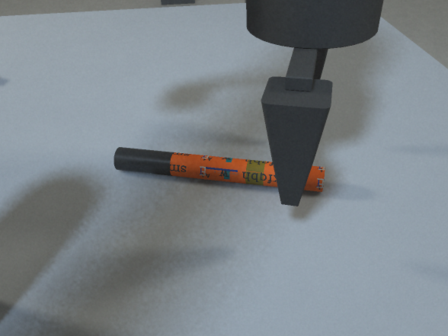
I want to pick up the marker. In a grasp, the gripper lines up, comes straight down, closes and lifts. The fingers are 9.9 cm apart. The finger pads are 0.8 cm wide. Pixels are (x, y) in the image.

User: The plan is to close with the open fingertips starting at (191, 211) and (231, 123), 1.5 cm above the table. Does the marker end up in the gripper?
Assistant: No.
